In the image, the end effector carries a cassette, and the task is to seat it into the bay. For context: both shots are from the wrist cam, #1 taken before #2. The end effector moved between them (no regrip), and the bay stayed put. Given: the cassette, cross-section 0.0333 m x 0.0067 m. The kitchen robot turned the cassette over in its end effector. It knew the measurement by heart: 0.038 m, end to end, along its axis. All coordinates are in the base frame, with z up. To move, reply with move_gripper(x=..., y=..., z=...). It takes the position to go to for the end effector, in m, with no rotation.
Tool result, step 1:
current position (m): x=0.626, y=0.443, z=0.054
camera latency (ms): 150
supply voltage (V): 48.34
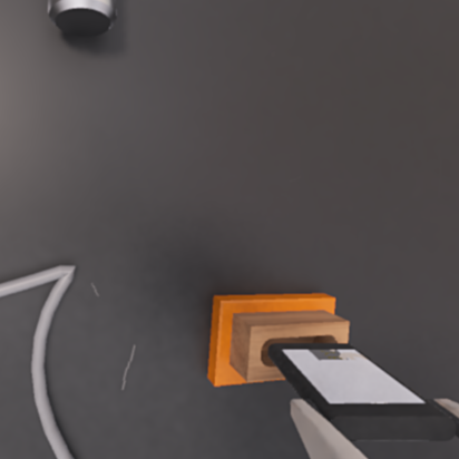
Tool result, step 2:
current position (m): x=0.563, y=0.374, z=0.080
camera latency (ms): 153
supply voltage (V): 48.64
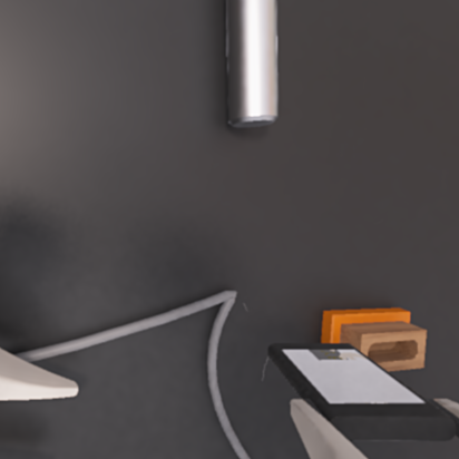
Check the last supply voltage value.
48.64 V
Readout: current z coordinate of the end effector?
0.080 m
